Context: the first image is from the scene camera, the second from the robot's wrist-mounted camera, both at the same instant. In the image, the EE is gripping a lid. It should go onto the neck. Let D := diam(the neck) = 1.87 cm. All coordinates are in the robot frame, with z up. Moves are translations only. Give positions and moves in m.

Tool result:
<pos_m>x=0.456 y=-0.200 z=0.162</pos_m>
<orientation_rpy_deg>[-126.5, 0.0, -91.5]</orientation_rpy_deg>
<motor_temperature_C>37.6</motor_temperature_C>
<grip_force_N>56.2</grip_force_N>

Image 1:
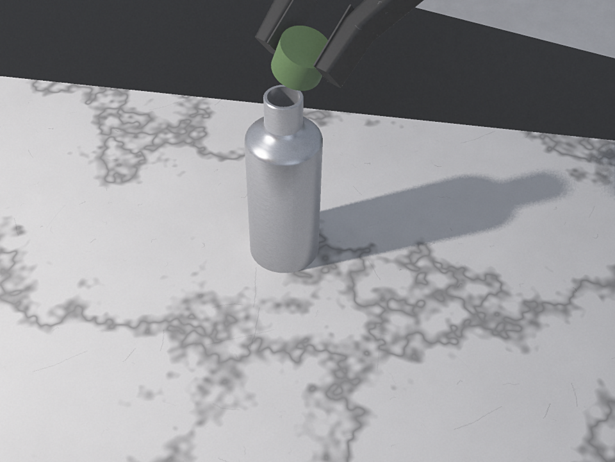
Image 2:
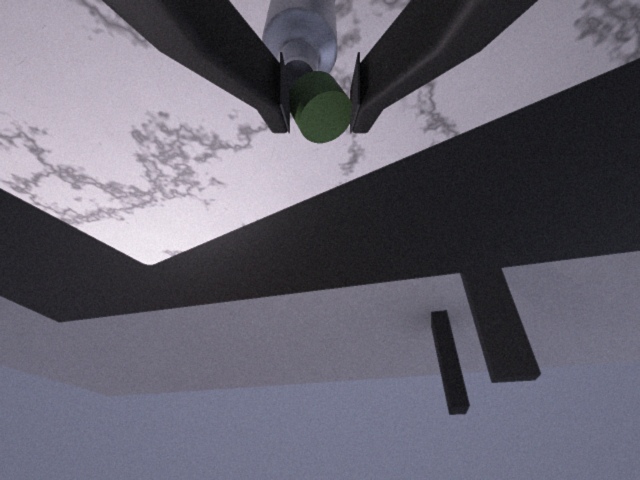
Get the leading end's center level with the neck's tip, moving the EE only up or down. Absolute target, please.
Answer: x=0.456 y=-0.200 z=0.144
